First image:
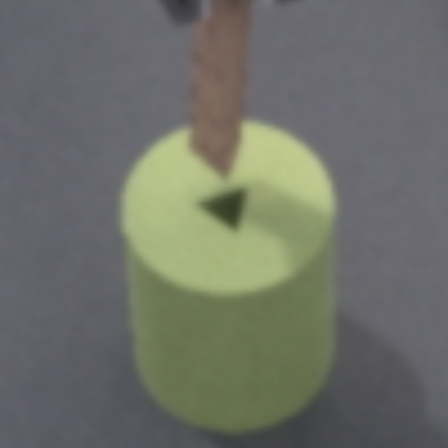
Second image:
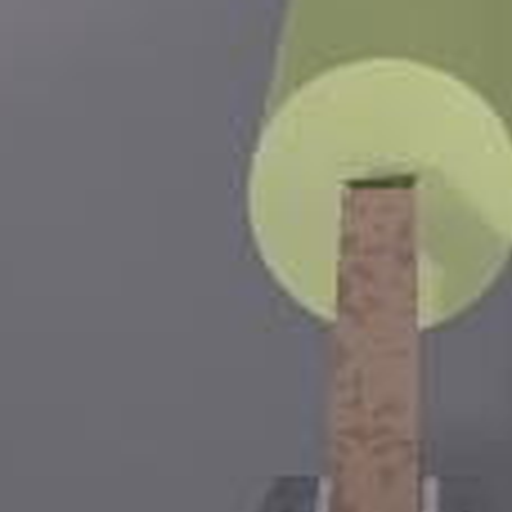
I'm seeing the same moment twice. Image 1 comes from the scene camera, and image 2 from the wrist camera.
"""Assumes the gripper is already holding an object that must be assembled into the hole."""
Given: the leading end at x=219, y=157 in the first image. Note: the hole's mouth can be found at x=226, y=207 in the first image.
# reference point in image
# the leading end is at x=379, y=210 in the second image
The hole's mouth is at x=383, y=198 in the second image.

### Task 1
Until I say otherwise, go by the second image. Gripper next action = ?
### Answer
Swing the object's back end 4° left, pivoting on its leading end. Twist it 5° counterclockwise, as seen from its back end. Shift the object 4 mm away from the camera. Then slide it straight in.
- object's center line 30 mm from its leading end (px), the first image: x=228, y=15
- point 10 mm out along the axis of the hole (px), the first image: x=224, y=164
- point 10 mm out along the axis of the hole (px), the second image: x=374, y=272
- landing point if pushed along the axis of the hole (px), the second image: x=384, y=163
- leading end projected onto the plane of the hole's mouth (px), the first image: x=220, y=186
